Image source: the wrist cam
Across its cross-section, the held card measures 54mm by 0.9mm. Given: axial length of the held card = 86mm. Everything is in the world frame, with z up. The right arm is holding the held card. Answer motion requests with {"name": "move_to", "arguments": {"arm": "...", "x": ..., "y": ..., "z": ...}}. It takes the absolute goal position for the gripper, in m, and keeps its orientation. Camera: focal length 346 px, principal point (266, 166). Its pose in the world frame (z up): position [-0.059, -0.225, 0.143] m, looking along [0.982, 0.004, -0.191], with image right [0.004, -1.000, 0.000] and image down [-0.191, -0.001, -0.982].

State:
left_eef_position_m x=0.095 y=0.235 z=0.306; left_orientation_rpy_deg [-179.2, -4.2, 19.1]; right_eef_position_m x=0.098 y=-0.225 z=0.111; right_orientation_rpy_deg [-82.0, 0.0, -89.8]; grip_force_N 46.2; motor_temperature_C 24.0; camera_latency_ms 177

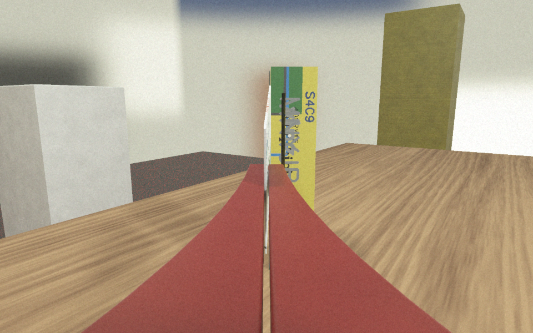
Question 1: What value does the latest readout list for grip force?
46.2 N
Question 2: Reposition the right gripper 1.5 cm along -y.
{"name": "move_to", "arguments": {"arm": "right", "x": 0.098, "y": -0.240, "z": 0.111}}
